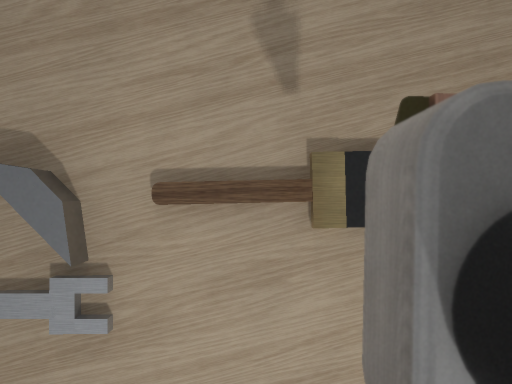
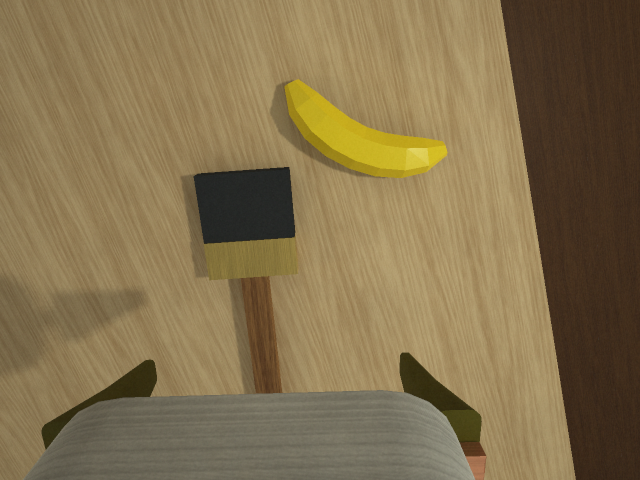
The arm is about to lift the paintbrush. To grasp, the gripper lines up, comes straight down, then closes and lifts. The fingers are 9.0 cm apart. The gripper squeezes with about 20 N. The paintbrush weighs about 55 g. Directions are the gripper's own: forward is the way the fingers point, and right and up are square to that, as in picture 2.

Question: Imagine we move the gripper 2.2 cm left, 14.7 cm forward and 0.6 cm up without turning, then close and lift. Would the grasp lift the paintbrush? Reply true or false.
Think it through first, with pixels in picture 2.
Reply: Open fingertips: [195, 240] and [327, 236]
Their height above the table: 0.4 cm
Way in: clear.
The fingers overlap it by 0.9 cm from their tips.
Width at the pads: 6.0 cm
Once gripped, the pads press on it head-on.
Weight: about 55 g
Center of mass: [255, 275], 2.7 cm horizontally from the middle of where it's gripped
The pads can hold that.
Answer: true
